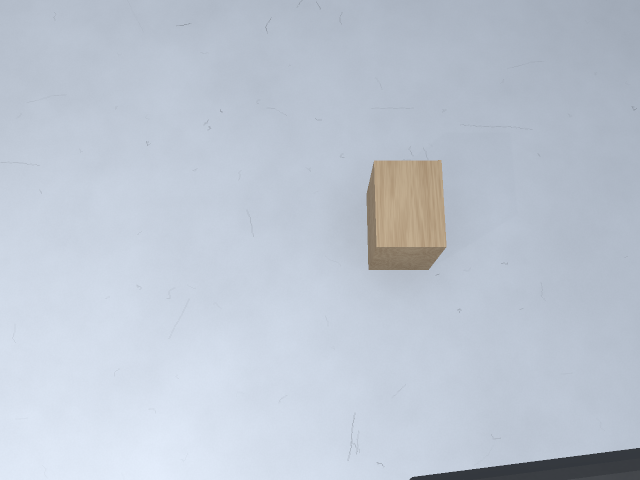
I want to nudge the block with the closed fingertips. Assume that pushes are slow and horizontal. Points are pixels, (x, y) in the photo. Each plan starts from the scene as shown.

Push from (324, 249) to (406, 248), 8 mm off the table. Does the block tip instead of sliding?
No

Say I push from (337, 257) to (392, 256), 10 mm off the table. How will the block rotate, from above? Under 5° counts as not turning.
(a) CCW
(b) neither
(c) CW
a

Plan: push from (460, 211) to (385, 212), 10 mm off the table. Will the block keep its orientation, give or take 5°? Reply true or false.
false

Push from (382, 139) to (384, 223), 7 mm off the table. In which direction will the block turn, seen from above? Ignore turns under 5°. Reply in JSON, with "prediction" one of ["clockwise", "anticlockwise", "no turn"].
{"prediction": "anticlockwise"}

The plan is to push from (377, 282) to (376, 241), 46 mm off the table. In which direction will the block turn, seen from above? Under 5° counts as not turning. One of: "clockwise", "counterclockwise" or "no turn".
clockwise

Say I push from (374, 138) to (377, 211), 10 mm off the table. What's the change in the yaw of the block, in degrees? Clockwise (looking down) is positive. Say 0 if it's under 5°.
-19
